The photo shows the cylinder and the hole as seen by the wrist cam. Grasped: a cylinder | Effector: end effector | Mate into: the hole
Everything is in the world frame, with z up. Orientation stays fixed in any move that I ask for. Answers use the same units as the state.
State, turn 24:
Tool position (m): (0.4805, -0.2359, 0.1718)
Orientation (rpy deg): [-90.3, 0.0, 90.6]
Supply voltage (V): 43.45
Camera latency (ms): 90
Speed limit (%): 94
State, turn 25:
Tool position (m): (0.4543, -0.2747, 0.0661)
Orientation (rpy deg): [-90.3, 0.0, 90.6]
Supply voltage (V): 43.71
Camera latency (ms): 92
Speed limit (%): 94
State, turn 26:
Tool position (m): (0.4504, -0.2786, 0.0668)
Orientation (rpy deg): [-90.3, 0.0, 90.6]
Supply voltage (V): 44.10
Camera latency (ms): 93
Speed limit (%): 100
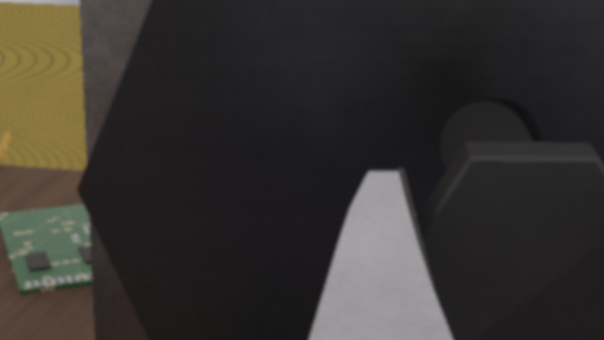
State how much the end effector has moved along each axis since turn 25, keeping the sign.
(-0.0039, -0.0039, 0.0007)

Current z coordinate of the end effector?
0.0668 m
